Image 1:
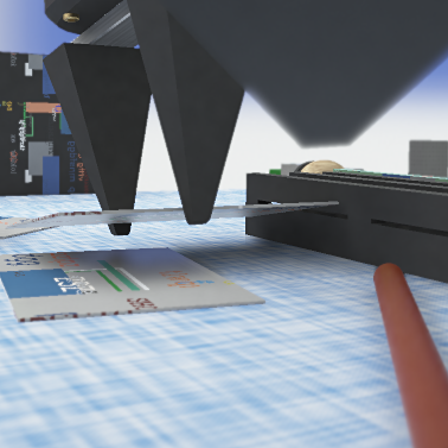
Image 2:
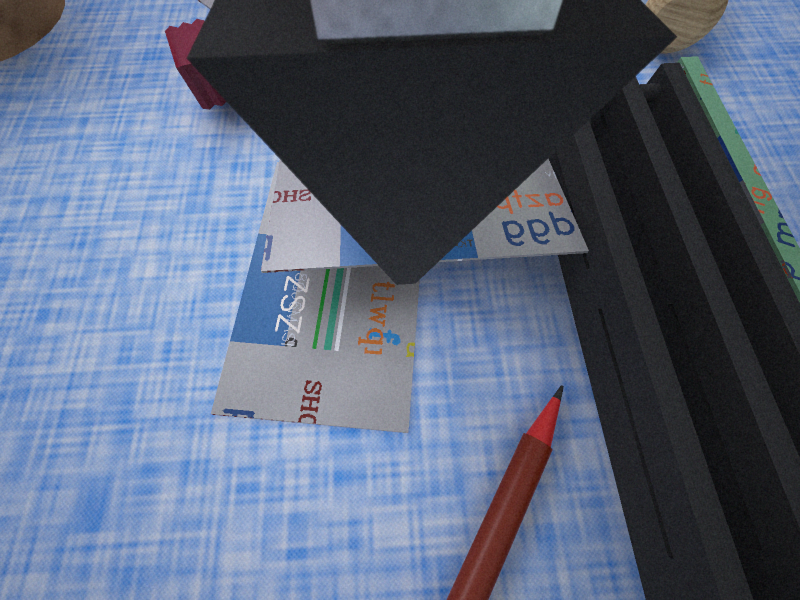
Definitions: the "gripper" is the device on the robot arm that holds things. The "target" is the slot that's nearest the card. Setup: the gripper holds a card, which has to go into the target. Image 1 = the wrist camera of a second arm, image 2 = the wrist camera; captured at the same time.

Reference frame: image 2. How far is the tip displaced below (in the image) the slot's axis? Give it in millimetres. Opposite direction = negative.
-2
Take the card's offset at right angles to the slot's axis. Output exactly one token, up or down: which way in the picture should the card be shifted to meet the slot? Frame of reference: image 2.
down
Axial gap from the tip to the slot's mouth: 1 mm
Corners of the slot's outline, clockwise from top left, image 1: x=259, y=199, x=346, y=214, x=346, y=219, x=259, y=204
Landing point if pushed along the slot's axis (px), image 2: x=562, y=180
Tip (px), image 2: x=557, y=181
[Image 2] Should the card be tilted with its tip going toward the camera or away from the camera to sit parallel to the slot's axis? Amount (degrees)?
0°
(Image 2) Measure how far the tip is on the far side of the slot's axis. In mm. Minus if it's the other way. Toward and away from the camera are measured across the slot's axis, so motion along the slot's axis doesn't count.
2
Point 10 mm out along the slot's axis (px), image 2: x=532, y=188
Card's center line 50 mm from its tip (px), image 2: x=394, y=190
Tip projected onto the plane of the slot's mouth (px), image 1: x=295, y=209
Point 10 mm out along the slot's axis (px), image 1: x=273, y=209
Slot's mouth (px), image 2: x=564, y=186
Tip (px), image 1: x=291, y=209
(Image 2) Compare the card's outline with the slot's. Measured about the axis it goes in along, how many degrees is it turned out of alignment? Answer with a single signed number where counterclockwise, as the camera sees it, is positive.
+10 degrees
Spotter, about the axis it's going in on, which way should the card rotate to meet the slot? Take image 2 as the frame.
Clockwise
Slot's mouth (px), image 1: x=299, y=208
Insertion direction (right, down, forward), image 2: [1.00, -0.06, 0.03]
